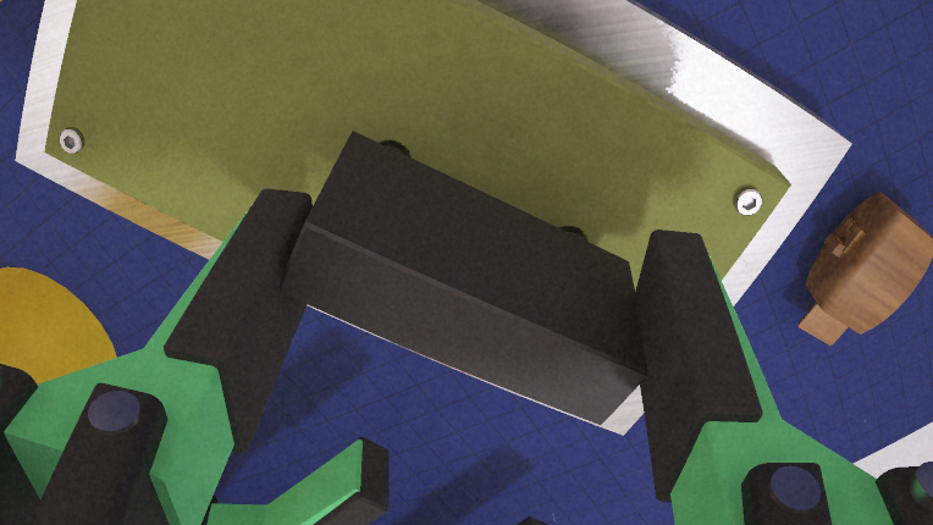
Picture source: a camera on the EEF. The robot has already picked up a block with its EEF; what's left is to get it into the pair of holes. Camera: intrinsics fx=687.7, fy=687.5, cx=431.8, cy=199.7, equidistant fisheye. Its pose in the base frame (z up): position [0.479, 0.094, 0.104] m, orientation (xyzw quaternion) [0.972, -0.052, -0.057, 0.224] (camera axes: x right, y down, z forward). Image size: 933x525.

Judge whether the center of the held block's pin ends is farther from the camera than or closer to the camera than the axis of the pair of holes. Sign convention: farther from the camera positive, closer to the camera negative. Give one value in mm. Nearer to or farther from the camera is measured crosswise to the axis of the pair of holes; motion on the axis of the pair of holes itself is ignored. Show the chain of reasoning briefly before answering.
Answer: Leading end at x=482, y=203, pair of holes at x=481, y=203
Gap along the axis ≈ 0.5 mm
Pushed straight in, it lands at x=482, y=202
Its miss has a component of 1.5 px closer to the camera
Scale that way ≈ 6.11 px/mm
Offset = 1.5 / 6.11 = 0.2 mm
So: -0.2
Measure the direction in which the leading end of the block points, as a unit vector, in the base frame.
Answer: [0.04, 0.06, -1.00]
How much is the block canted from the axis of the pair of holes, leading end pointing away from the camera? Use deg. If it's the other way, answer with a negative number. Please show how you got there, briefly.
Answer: If it were straight, the block would be seen about 26° from end-on
It's seen about 30° from end-on
Its rear end leans 30 - 26 = 4° farther from the camera, so its leading end points closer to the camera
So: -4
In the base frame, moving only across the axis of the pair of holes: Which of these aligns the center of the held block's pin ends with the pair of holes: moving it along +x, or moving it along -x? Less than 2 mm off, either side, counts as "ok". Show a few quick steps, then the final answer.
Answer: Move right ≈ -0.1 mm, along [0.99, -0.14, 0.00]
Move farther from the camera ≈ 0.2 mm, along [-0.14, -0.99, 0.00]
x: -0.1 × 0.99 + 0.2 × -0.14 = -0.1 mm
So: ok
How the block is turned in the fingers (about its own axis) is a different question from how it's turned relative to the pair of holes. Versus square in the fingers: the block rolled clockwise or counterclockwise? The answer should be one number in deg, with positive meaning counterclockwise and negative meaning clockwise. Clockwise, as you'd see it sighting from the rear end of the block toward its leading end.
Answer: -22
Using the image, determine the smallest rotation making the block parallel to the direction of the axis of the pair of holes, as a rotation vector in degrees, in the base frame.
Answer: [-4, 2, 0]
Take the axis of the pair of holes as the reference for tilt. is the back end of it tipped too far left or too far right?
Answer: left
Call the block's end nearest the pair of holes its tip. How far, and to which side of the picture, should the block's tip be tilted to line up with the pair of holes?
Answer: 2° to the left
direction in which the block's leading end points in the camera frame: [0.12, -0.50, 0.86]
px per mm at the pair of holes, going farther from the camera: 6.1
